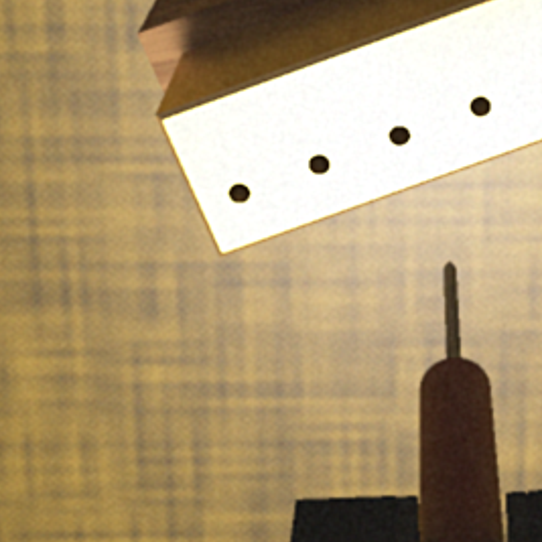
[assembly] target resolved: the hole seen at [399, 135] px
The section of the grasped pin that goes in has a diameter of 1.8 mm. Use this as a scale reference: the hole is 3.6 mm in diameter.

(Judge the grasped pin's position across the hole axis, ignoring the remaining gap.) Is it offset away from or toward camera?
Away
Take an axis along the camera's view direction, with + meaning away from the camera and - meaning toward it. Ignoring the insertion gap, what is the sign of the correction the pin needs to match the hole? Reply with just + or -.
-
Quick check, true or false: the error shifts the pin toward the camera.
False
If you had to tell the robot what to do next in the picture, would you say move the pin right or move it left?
I'd say move it left.
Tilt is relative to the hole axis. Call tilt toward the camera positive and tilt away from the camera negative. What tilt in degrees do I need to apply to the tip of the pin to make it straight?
+3°
